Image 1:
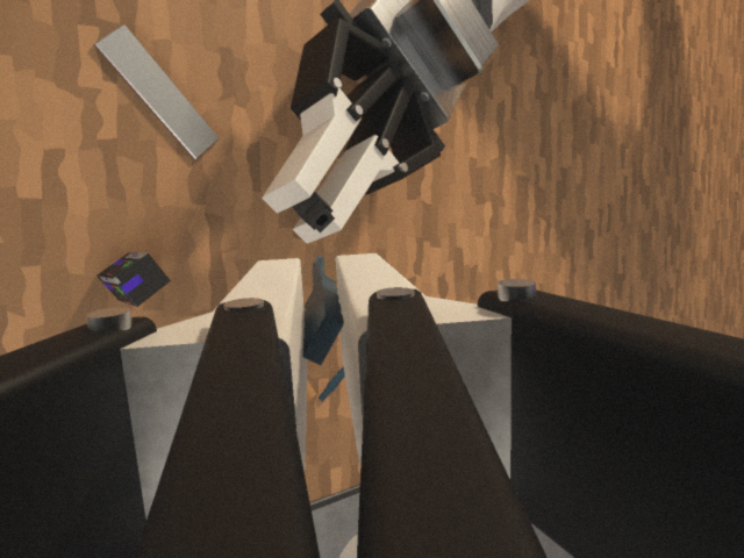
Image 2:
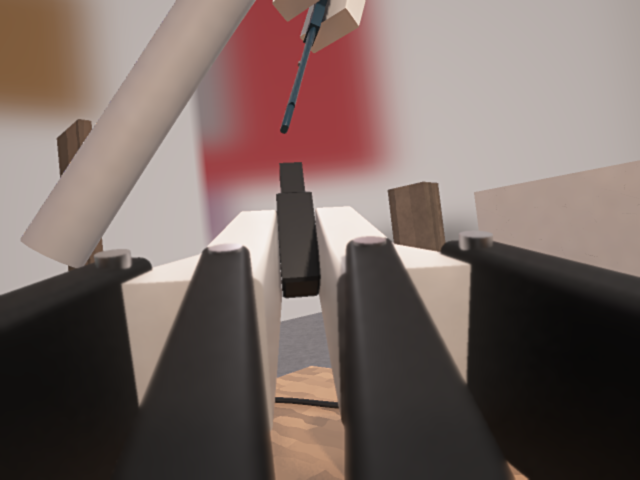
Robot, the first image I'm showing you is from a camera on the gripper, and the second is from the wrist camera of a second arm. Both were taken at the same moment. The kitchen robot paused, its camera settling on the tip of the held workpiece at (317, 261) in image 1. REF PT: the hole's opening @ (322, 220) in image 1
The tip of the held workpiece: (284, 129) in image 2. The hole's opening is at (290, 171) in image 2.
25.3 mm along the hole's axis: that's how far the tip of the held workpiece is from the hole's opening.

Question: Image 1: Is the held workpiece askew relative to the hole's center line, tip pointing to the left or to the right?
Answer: right

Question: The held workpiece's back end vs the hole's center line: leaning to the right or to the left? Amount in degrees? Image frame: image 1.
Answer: left, 11.0 degrees

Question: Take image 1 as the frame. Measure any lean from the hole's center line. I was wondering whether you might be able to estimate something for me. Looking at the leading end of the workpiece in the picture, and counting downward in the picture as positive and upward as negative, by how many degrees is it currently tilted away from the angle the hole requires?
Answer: +11.4°

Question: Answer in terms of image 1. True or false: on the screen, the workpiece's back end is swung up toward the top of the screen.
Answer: True

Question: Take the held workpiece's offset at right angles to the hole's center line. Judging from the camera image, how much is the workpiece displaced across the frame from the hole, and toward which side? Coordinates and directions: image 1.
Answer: 7.5 mm toward the left

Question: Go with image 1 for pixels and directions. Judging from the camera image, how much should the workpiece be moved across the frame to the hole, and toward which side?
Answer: 7.5 mm toward the right

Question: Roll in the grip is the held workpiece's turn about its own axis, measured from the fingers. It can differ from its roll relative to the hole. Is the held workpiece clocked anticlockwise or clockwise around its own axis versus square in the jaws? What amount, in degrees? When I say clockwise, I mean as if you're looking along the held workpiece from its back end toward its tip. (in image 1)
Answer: clockwise, 31.9 degrees

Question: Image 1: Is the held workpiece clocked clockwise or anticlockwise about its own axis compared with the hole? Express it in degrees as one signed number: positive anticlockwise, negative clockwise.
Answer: 16.5

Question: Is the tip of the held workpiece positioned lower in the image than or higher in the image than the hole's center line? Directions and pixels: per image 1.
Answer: lower

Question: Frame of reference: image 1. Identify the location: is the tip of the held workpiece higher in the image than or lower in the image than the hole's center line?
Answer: lower
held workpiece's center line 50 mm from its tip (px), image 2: (311, 33)
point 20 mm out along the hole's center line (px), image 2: (285, 118)
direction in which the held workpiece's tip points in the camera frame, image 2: [-0.17, 0.85, -0.50]
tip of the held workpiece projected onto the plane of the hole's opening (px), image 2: (290, 193)
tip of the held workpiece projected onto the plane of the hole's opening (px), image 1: (303, 239)
